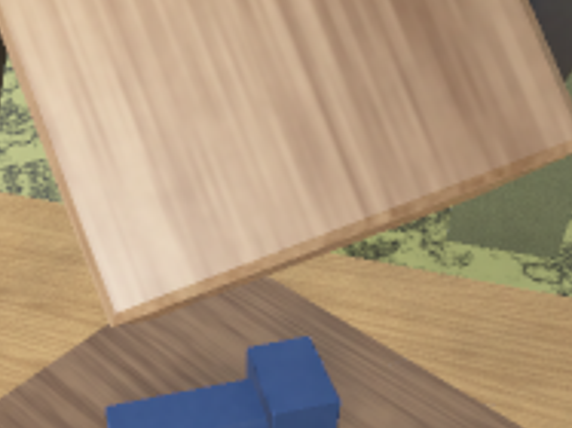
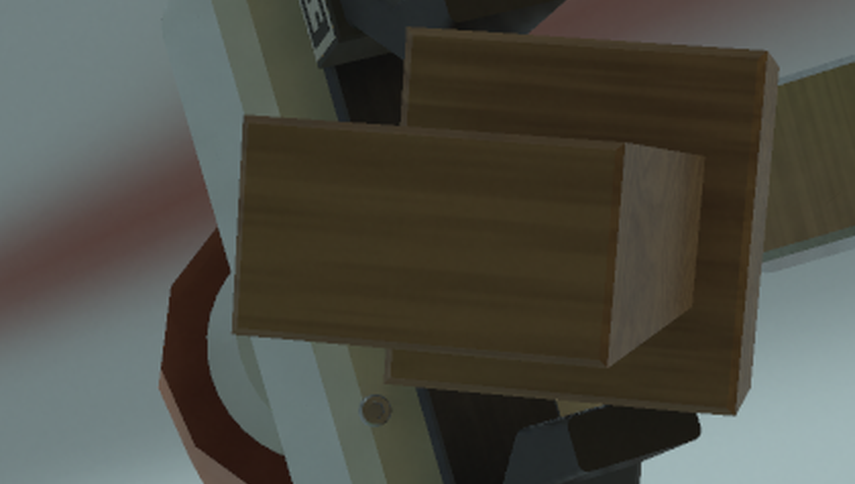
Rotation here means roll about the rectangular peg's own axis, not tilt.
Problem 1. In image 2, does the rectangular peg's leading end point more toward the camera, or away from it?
toward

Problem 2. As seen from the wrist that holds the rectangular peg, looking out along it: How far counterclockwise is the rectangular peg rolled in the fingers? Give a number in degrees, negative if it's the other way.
21

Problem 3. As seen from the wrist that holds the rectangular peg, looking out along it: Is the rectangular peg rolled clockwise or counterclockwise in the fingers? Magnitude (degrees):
counterclockwise, 21°

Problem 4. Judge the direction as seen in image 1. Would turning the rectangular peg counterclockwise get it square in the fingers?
no

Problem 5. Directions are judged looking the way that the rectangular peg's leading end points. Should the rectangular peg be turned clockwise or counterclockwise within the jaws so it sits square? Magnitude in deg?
clockwise, 21°
